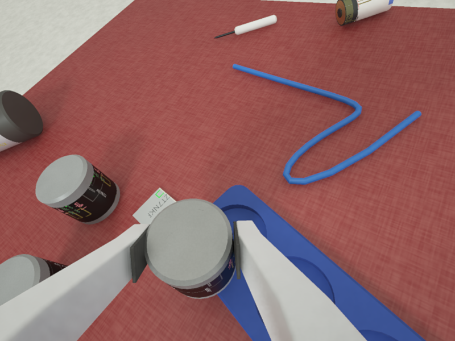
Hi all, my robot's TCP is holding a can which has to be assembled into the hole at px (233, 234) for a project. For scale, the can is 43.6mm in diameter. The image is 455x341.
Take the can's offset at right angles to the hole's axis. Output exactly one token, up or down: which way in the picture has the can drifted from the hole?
down
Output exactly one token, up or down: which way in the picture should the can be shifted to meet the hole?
up
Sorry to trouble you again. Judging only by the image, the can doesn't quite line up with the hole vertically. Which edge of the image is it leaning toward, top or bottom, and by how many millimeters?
Bottom, 19 mm
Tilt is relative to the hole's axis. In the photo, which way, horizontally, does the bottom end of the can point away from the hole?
Left
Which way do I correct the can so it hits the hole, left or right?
right
